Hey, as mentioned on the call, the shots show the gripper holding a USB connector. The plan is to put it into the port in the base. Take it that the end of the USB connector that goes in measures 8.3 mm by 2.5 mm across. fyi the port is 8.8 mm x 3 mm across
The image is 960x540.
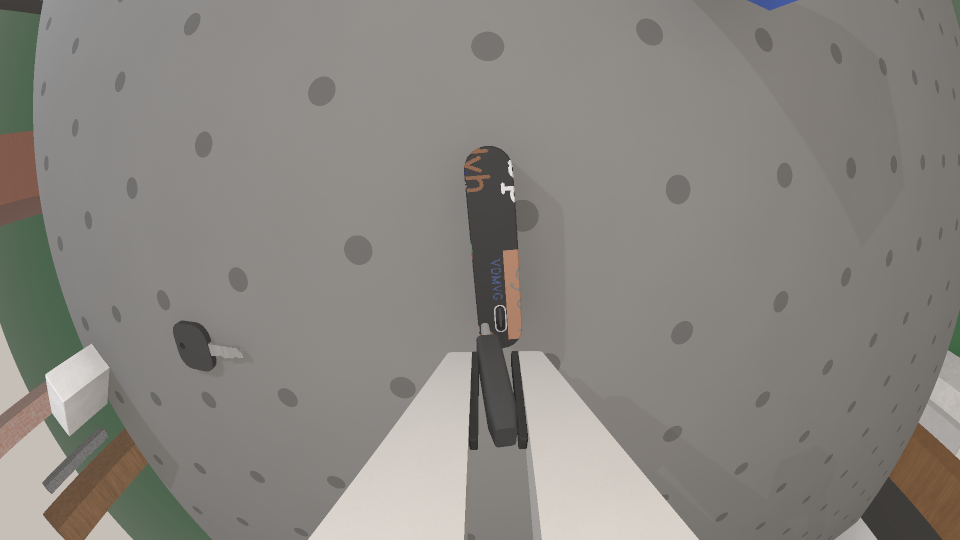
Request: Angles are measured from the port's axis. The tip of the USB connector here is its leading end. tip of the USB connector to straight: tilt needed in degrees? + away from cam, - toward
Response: +12.3°
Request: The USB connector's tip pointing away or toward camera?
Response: toward
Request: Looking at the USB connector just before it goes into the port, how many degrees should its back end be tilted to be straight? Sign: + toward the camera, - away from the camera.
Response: +12.3°
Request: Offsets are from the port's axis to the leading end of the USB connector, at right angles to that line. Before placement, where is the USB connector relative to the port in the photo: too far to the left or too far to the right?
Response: It's too far to the left.
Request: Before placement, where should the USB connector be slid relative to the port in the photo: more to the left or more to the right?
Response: It should be slid more to the right.
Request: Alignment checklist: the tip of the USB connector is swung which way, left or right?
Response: left
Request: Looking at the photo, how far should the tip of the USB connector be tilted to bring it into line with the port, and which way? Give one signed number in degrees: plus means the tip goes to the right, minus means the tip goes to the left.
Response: 6.5°
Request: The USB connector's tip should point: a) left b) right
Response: b
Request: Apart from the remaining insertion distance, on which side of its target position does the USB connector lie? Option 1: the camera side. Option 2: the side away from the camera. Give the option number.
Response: 2
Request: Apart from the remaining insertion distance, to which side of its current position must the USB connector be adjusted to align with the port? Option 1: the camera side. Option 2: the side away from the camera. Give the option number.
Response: 1
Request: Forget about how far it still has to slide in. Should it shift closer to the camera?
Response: Yes
